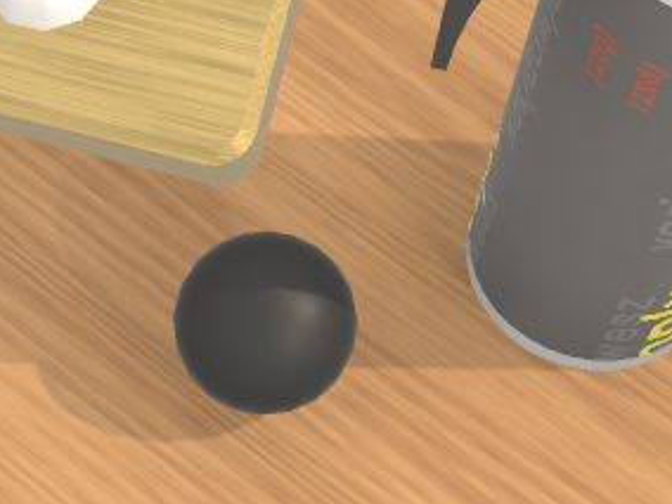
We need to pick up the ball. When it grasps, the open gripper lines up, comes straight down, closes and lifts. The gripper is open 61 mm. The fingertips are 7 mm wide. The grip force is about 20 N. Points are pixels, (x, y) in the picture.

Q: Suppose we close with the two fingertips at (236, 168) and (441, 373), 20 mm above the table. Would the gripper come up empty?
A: Yes.
